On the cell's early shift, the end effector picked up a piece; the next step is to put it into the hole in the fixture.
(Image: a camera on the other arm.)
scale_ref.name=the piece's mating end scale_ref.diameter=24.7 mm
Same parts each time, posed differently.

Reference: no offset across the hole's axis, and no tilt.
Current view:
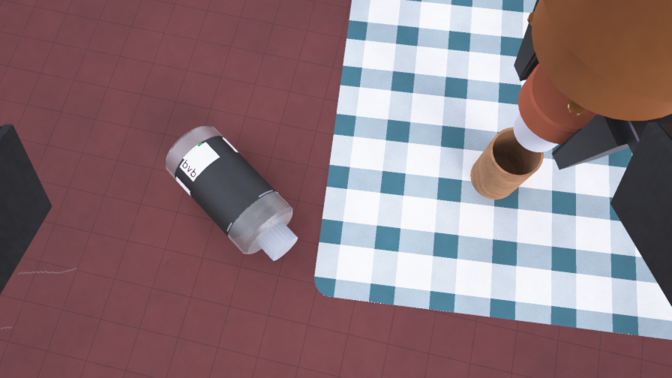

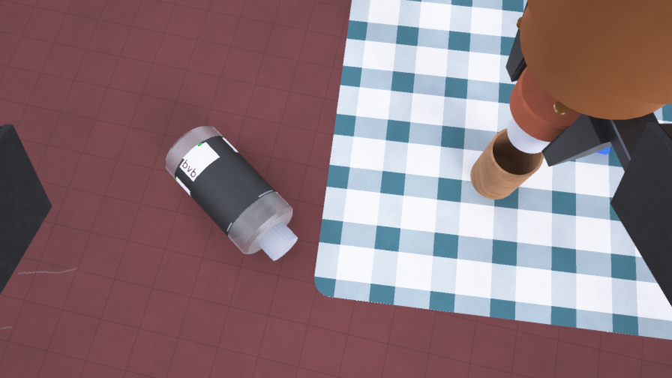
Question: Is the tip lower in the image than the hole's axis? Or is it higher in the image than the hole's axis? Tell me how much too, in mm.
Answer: Higher, 2.6 mm

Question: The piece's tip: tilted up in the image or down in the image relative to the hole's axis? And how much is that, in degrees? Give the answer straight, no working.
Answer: Down, 3.3 deg
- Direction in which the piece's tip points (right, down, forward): [0.02, 0.34, 0.94]

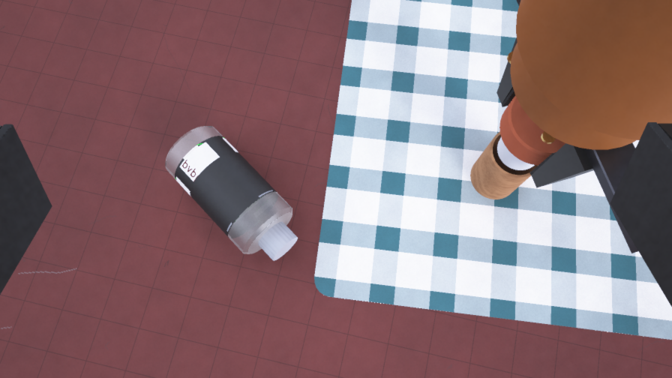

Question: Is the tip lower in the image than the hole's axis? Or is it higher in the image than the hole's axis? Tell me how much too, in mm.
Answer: Lower, 0.1 mm

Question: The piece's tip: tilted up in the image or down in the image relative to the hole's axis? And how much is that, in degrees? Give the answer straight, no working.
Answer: 0.0 deg
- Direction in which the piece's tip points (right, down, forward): [0.00, 0.28, 0.96]

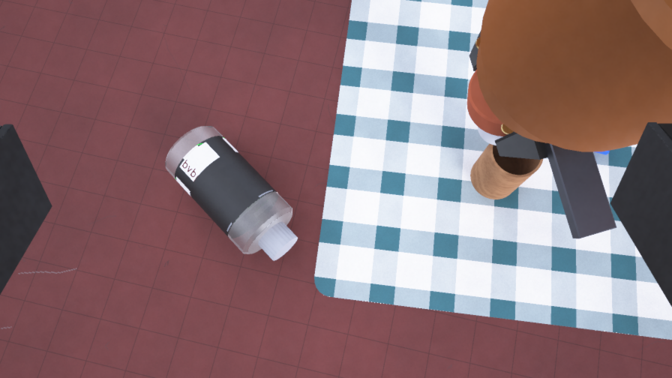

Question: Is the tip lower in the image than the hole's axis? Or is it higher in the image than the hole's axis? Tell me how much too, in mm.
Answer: Higher, 13.3 mm

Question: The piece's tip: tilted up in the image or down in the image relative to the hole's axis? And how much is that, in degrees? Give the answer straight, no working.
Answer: Down, 1.8 deg
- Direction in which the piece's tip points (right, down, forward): [0.19, 0.31, 0.93]
